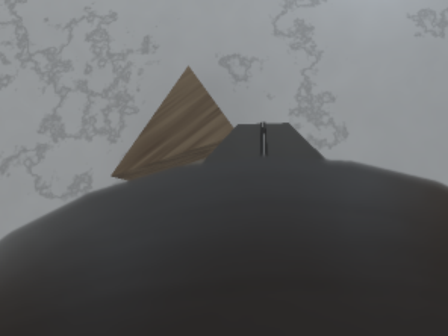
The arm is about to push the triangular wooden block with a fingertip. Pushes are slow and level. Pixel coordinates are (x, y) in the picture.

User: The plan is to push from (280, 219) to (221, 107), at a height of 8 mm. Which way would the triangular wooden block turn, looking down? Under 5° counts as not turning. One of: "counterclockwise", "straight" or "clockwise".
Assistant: counterclockwise
